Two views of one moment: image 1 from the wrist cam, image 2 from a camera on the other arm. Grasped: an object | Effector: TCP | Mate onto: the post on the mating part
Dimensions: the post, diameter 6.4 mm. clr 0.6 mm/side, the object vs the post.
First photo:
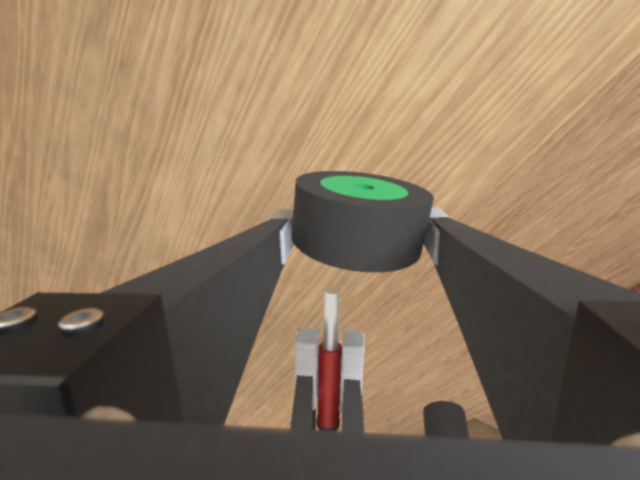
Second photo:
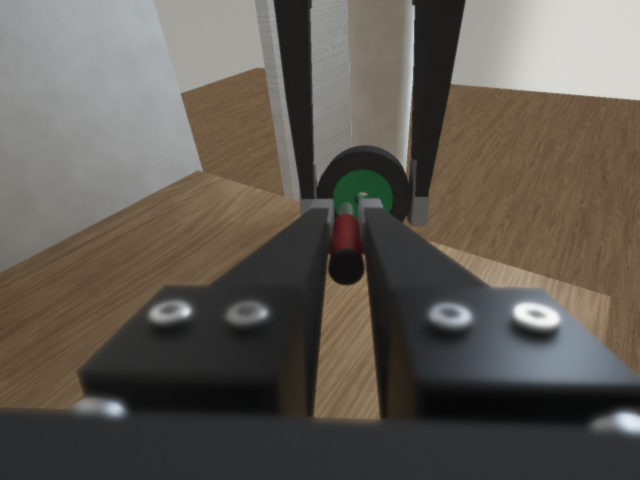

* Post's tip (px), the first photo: (332, 290)
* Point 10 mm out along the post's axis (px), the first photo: (332, 267)
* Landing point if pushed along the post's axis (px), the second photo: (364, 209)
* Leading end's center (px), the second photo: (362, 199)
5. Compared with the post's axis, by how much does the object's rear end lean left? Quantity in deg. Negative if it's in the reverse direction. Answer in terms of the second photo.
-5.0
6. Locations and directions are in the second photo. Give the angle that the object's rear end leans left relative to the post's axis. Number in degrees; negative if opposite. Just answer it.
-5.0
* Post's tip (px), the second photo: (346, 209)
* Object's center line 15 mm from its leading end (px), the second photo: (363, 192)
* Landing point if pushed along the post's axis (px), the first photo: (353, 291)
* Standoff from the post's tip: 20 mm
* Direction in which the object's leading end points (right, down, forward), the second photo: [-0.15, 0.37, -0.92]
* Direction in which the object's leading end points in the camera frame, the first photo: [-0.10, 0.92, 0.38]
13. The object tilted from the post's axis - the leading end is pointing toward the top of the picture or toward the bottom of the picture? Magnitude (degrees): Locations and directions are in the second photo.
2.7° down
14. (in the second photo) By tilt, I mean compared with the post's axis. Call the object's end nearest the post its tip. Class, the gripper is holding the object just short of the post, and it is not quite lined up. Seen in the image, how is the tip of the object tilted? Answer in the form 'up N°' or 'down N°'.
down 2.7°
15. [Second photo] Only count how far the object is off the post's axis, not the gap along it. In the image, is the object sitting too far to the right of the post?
Yes
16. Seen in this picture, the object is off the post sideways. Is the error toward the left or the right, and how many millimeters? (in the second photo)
Toward the right, 8 mm
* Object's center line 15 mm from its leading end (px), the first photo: (361, 205)
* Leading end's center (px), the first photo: (355, 243)
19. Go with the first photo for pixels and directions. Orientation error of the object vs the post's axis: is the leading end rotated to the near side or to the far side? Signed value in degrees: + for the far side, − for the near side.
+2.7
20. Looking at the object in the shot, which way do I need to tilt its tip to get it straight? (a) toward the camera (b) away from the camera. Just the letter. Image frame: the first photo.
a
